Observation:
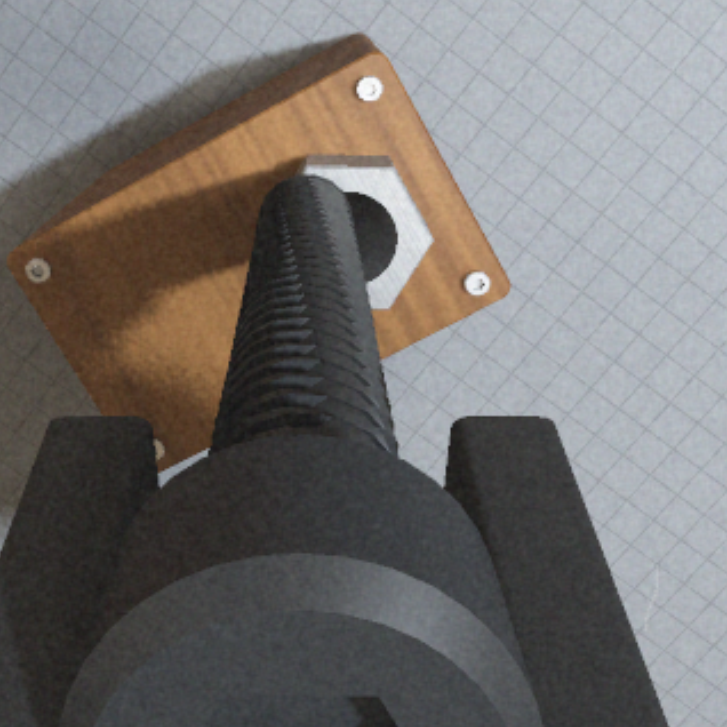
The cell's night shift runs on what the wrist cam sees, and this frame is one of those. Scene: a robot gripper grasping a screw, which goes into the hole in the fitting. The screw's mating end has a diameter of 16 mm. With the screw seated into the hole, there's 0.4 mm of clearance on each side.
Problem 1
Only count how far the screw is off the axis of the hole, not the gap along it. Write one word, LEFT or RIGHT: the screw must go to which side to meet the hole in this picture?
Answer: RIGHT
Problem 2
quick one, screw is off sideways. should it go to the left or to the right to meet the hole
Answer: to the right
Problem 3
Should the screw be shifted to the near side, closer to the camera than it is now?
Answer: No
